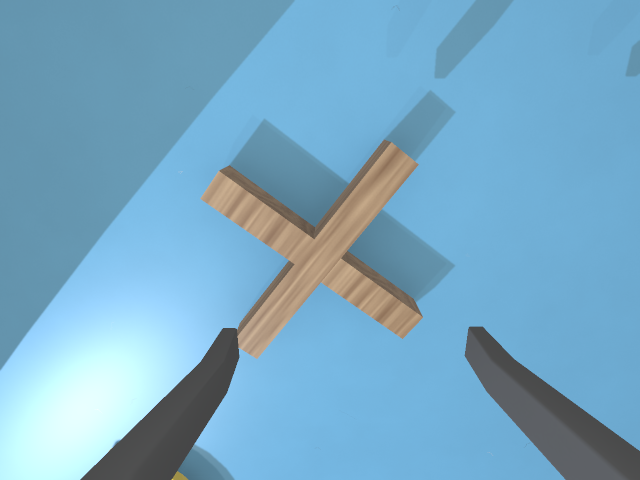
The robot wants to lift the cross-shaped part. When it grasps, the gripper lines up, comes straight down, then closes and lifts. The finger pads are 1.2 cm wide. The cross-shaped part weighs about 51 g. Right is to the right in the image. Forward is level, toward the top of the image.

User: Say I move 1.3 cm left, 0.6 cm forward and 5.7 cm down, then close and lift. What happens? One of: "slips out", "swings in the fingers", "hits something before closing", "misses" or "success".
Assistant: misses
